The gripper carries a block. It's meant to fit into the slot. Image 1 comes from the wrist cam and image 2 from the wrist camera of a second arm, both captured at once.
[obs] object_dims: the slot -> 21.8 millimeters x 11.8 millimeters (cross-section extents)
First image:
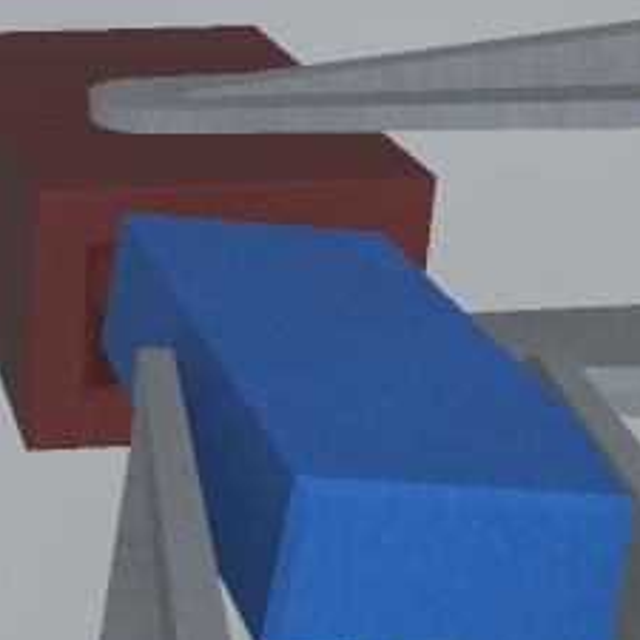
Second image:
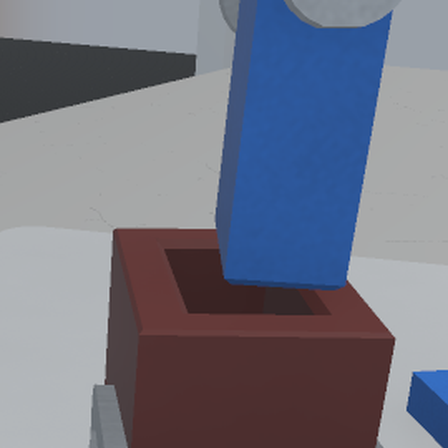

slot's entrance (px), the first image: [228, 318]
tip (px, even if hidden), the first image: [238, 284]
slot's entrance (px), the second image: [234, 273]
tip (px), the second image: [272, 256]
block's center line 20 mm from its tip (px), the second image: [301, 49]
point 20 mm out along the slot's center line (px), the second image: [256, 69]
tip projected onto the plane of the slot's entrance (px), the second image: [270, 273]
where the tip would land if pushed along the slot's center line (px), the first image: [232, 276]
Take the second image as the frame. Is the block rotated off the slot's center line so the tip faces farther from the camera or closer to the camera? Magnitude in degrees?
closer, 1°
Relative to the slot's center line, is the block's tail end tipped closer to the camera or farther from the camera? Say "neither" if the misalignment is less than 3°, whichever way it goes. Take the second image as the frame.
neither
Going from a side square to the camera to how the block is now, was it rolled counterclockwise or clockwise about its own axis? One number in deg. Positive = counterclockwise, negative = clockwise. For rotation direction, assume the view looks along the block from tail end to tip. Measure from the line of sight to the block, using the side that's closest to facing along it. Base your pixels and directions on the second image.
7
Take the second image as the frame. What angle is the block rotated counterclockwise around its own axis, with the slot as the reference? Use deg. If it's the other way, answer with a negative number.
-7
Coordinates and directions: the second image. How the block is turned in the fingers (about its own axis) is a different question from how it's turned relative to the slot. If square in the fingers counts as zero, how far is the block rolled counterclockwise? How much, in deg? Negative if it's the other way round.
-6
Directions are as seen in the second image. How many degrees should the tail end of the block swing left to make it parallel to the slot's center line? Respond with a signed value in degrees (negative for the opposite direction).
1
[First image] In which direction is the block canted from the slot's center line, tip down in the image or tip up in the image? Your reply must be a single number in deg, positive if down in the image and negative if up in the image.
1
